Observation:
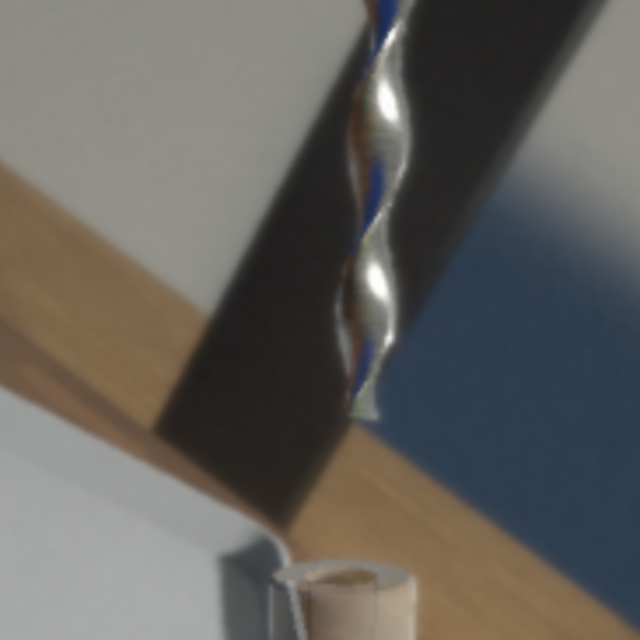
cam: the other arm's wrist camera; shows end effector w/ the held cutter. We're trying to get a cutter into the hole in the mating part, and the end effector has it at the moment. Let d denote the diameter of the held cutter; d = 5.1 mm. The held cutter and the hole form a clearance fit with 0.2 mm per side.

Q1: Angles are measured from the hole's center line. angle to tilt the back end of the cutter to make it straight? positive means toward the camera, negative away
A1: +6°
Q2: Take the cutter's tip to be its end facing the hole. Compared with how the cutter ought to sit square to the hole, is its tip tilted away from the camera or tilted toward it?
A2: Toward it
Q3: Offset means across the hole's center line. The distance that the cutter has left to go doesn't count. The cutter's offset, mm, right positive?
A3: 1 mm
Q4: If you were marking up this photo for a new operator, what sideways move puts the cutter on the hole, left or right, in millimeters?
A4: Left, 1 mm
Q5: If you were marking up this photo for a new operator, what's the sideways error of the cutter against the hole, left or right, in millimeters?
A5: Right, 1 mm
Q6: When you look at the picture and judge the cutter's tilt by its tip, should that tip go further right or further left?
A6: The tip should go further right.
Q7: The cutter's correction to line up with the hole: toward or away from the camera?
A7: Toward
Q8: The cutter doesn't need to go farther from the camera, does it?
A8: No, it doesn't.
